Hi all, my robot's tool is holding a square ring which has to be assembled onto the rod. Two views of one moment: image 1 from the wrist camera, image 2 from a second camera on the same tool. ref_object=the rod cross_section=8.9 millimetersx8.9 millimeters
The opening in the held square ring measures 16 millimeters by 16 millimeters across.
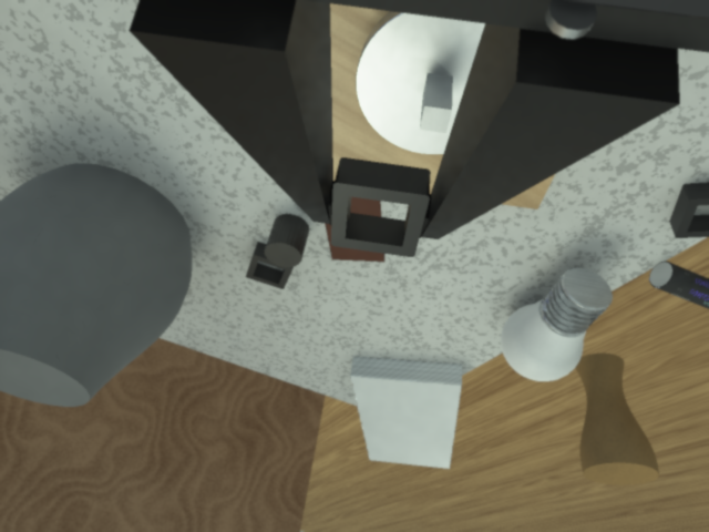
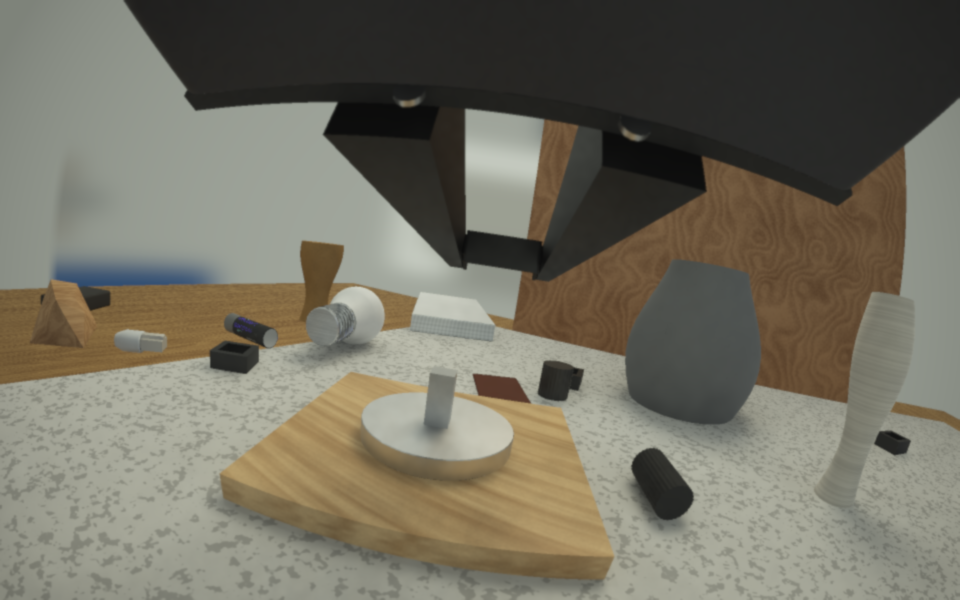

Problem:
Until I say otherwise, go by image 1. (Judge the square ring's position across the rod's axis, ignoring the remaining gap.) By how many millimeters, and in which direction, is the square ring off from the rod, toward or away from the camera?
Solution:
1.4 mm toward the camera

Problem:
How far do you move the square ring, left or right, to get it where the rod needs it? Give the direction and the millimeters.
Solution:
13.9 mm right
